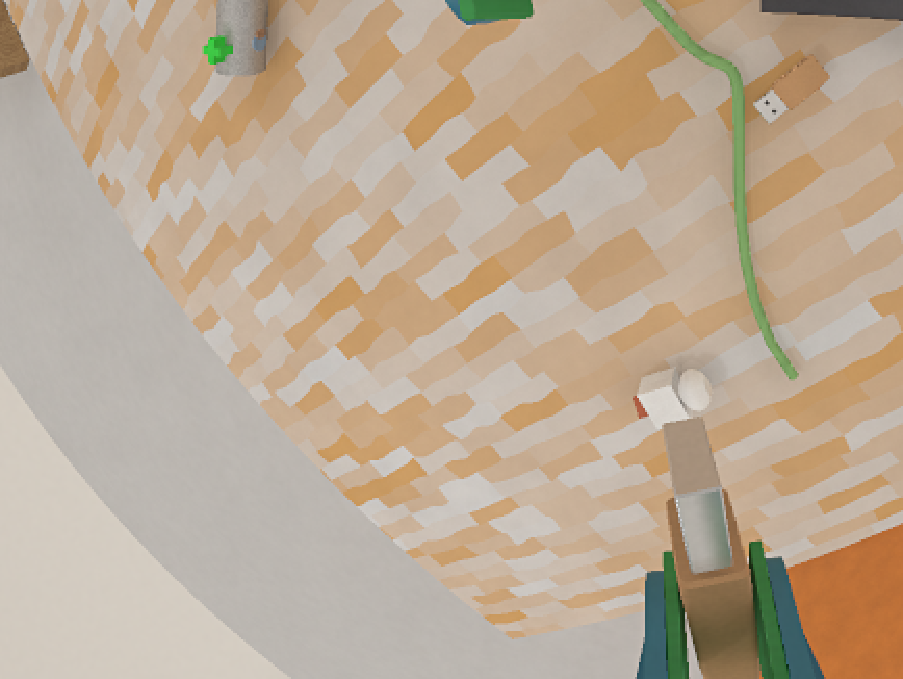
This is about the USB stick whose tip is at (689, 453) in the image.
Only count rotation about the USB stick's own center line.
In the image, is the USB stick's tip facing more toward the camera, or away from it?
Toward
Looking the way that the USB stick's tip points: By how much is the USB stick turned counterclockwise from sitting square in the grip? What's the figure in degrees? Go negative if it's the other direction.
-4.3
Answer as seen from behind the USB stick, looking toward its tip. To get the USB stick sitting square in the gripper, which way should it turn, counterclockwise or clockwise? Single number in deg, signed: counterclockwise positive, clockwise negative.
4.3
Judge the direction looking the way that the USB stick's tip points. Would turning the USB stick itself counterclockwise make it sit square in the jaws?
Yes
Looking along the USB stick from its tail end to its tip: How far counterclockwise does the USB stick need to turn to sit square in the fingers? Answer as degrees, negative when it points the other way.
4.3
